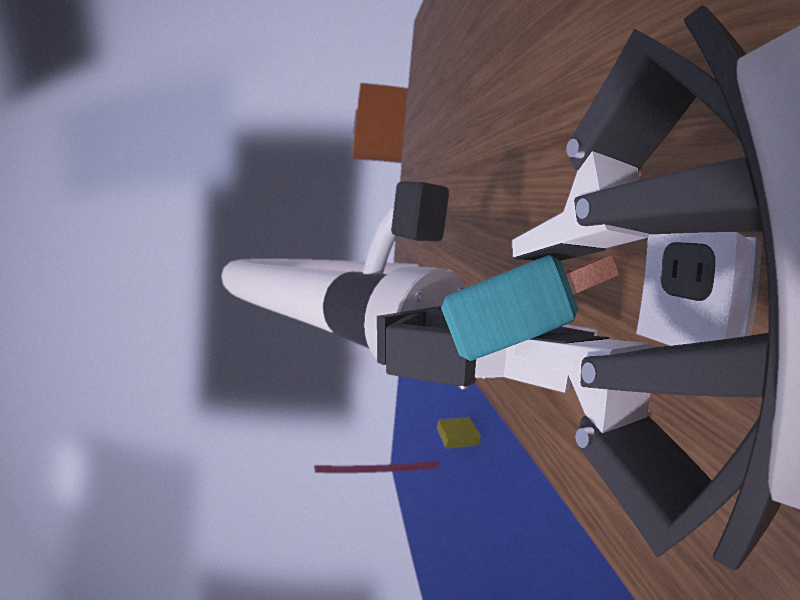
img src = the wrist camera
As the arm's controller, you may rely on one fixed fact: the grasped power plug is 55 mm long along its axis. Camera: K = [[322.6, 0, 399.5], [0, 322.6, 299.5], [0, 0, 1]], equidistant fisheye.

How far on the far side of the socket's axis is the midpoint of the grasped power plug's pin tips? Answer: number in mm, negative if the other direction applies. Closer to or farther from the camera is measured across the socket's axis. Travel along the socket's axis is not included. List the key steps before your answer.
Leading end at (608, 265), socket at (686, 270)
Gap along the axis ≈ 46.8 mm
Pushed straight in, it lands at (678, 276)
Its miss has a component of 7.8 px farther from the camera
Scale that way ≈ 1.93 px/mm
Offset = 7.8 / 1.93 = 4.0 mm
Answer: 4.0
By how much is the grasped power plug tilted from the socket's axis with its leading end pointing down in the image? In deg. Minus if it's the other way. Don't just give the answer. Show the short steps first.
Leading end at (608, 265)
50 mm back along its center line: (467, 322)
If it were straight, that would be at (468, 249)
The difference has a component of 81.9 px down in the image
At about 3.52 px/mm, that's 81.9 / 3.52 = 23.3 mm
Its tail end leans asin(23.3 / 50) = 28° that way, so its leading end points up in the image
Answer: -28
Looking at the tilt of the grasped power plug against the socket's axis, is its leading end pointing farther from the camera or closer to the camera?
closer
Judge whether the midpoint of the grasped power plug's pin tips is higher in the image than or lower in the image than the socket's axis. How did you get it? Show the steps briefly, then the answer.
Leading end at (608, 265), socket at (686, 270)
Gap along the axis ≈ 46.8 mm
Pushed straight in, it lands at (678, 276)
Its miss has a component of 7.9 px down in the image
Scale that way ≈ 2.49 px/mm
Offset = 7.9 / 2.49 = 3.2 mm
Answer: lower
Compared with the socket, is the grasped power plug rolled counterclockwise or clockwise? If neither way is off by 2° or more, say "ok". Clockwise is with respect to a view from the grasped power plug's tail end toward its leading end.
counterclockwise
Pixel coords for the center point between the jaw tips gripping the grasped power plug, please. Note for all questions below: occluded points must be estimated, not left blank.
(536, 297)
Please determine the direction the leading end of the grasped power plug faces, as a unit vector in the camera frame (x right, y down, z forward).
[0.89, -0.36, -0.27]
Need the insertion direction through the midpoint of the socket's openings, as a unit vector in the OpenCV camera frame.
[0.98, 0.03, 0.18]
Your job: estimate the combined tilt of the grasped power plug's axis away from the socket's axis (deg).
35
